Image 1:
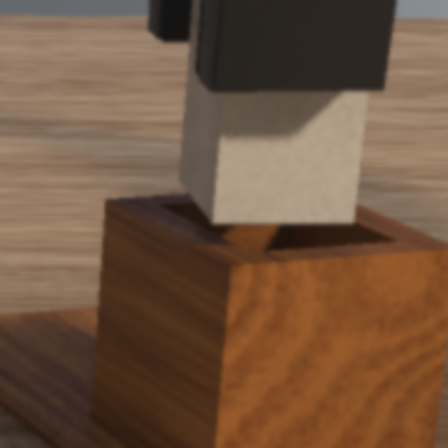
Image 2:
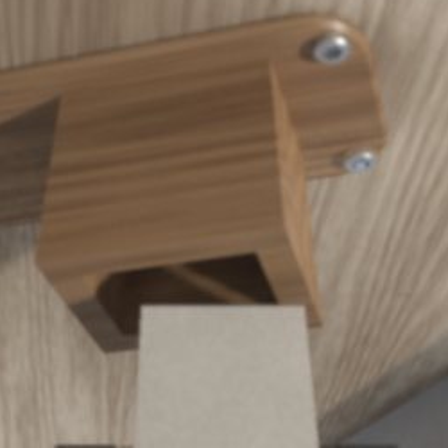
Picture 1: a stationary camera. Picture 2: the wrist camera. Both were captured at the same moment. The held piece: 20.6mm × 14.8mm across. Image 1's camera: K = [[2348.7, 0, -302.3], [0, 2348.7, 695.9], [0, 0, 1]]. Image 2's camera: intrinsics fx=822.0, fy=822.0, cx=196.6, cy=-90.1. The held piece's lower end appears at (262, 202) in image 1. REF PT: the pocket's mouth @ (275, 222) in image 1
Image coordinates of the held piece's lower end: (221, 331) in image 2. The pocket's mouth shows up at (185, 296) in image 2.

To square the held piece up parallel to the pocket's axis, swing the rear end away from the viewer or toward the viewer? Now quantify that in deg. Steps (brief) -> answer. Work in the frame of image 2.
If it were straight, the held piece would be seen about 66° from end-on
It's seen about 66° from end-on
Its rear end leans 66 - 66 = 0°
Answer: 0°

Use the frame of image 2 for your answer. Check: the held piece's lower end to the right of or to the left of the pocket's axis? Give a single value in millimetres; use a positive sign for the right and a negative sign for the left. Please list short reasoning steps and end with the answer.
Leading end at (221, 331), pocket at (185, 296)
Gap along the axis ≈ 3.4 mm
Pushed straight in, it lands at (221, 306)
Its miss has a component of 35.7 px to the right
Scale that way ≈ 7.41 px/mm
Offset = 35.7 / 7.41 = 4.8 mm
Answer: 4.8

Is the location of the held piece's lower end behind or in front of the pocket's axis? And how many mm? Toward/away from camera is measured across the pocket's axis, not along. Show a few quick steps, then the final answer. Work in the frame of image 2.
Image 2: leading end at (221, 331), pocket at (185, 296)
Image 1: leading end at (262, 202), pocket at (275, 222)
Let g be the gap along the axis, d the offset away from image 2's camera, and s the offset to the right in image 2
s ≈ 4.8 mm
In image 2 it looks 4.2 mm out along the axis: 0.9 g + 0.44 d - 0.01 s = 4.2
In image 1 it looks -1.5 mm across the axis (right is positive): -0.97 d + 0.24 s = -1.5
Solving: g = 3.4 mm, d = 2.7 mm
Answer: 2.7 mm behind

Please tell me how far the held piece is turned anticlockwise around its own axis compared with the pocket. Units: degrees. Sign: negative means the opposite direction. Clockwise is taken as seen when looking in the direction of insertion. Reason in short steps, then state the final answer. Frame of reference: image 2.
Across its leading end, its midline runs from (144, 331) to (299, 331)
Matched to the pocket, that would run from (147, 341) to (298, 322)
So it's rolled about 15° clockwise
Answer: -15
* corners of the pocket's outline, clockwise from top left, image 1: (157, 204), (296, 195), (399, 241), (251, 252)
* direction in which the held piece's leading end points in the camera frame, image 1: [0.01, 0.91, 0.42]
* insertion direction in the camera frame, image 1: [0.01, 0.91, 0.42]
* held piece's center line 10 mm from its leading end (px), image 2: (223, 414)
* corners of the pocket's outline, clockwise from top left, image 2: (80, 276), (256, 251), (284, 315), (123, 336)
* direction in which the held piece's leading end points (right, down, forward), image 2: [0.00, -0.62, 0.78]
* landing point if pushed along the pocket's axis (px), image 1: (259, 232)

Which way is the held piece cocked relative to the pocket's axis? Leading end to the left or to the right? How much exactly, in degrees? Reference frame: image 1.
0°
